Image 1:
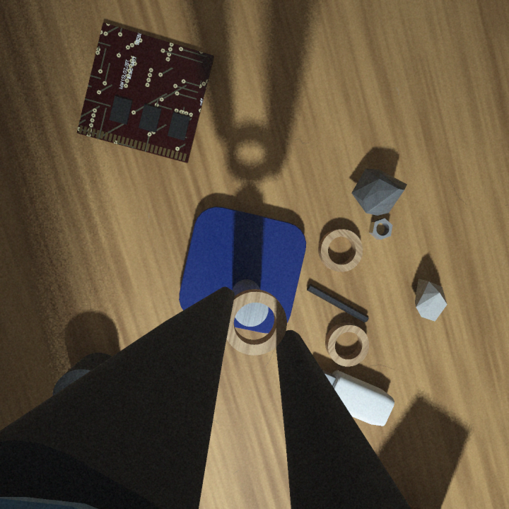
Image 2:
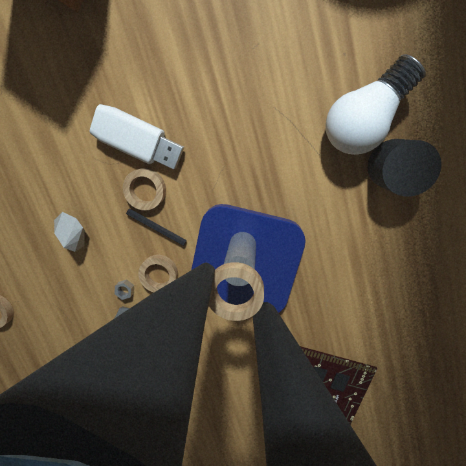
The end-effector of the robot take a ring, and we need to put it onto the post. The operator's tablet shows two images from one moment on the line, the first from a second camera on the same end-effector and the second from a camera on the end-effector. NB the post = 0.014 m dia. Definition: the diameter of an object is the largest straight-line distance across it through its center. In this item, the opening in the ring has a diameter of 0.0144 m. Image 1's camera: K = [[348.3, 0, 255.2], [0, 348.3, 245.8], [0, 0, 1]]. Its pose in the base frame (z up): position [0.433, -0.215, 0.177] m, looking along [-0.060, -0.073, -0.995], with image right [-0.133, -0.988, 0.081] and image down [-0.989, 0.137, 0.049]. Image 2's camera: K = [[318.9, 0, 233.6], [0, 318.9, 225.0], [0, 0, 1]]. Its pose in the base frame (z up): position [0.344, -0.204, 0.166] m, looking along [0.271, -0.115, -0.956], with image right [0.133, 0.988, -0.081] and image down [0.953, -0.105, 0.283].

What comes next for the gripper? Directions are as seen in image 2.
It's lined up and straight, so guide it straight on.
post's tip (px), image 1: [250, 309]
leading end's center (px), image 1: [253, 319]
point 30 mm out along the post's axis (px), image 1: [257, 331]
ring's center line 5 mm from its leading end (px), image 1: [255, 323]
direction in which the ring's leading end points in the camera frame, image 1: [-0.08, -0.05, 1.00]
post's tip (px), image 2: [238, 271]
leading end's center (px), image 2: [235, 288]
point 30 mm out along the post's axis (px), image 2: [232, 308]
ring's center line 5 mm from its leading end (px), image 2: [234, 294]
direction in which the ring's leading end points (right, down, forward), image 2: [0.08, -0.28, 0.96]
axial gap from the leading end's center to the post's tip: 15.3 mm
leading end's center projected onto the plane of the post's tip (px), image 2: [238, 271]
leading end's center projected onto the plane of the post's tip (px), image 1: [250, 309]
